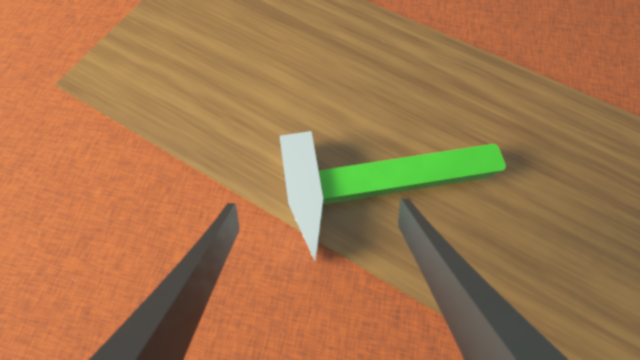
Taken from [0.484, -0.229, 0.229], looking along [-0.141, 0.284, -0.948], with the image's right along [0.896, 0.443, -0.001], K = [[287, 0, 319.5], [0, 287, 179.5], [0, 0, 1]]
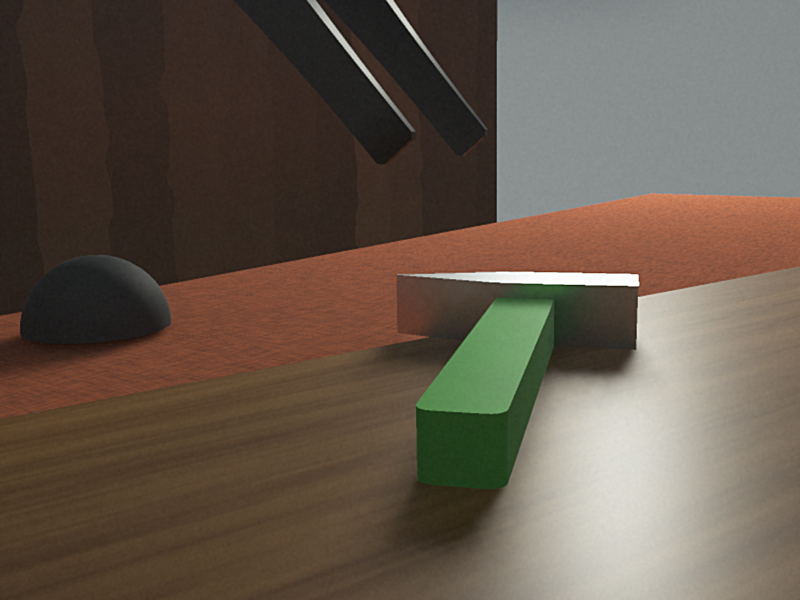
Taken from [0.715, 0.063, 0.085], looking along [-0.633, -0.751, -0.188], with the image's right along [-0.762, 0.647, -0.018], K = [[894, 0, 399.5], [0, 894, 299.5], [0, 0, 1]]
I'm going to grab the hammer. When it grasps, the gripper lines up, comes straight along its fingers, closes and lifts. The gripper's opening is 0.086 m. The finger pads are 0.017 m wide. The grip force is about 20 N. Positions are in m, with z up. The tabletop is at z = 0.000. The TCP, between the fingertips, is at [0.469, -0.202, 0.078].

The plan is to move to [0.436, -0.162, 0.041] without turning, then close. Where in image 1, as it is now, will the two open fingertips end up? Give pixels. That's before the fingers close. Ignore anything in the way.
[241, 156] and [362, 153]

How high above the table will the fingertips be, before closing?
0.041 m

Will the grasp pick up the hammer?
No.

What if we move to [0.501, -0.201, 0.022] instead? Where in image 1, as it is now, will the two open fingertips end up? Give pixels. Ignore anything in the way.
[298, 250] and [421, 247]

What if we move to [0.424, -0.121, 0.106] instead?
[229, 36] and [388, 32]

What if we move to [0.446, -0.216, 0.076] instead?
[188, 222] and [348, 217]

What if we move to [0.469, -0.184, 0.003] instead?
[274, 215] and [382, 212]

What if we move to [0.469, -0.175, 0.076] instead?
[263, 174] and [415, 170]

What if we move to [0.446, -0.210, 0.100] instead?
[172, 200] and [357, 195]

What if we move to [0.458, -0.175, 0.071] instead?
[247, 170] and [394, 166]
